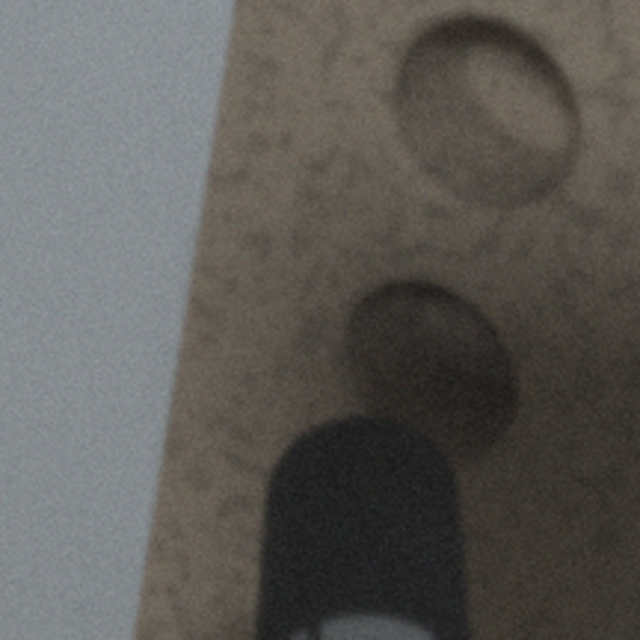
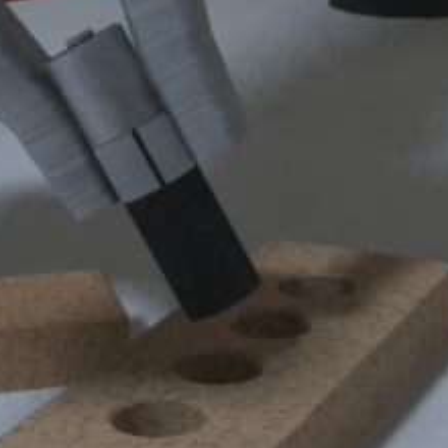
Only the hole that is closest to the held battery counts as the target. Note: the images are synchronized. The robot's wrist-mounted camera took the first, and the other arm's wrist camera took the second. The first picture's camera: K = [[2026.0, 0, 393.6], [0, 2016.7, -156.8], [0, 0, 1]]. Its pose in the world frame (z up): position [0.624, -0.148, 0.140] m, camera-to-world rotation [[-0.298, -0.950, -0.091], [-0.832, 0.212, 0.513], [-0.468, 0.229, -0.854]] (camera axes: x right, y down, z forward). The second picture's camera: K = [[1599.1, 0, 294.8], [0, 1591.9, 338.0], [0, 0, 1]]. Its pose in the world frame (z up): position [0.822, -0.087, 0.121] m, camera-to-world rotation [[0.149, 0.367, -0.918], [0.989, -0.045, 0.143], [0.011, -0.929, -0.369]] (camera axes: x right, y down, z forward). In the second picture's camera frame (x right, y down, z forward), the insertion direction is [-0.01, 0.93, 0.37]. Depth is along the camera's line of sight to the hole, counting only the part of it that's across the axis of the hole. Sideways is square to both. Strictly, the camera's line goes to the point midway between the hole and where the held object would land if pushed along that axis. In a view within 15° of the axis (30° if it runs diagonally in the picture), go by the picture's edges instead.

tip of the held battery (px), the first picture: (362,499)
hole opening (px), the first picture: (424,375)
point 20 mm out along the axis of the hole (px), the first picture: (291,507)
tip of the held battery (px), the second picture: (225,301)
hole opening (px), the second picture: (218,365)
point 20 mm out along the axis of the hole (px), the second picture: (218,255)
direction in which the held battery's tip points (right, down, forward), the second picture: [0.46, 0.85, 0.23]
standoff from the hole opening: 10.0 mm
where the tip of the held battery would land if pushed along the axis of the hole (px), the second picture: (225,354)
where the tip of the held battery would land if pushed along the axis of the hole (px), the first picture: (424,434)
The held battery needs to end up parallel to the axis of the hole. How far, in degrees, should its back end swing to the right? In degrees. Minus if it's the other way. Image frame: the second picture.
28
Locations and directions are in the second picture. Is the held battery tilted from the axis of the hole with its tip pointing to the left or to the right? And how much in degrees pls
28 degrees right
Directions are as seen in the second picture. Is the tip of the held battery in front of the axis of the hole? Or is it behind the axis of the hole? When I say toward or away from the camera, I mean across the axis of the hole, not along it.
behind
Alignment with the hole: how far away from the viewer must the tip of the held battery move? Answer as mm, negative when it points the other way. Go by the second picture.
-4.9
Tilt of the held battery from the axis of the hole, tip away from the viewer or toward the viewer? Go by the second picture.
toward
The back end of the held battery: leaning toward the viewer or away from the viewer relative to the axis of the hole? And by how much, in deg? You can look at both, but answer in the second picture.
8 degrees away
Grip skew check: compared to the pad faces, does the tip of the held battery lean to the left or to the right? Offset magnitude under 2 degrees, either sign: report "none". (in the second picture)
none
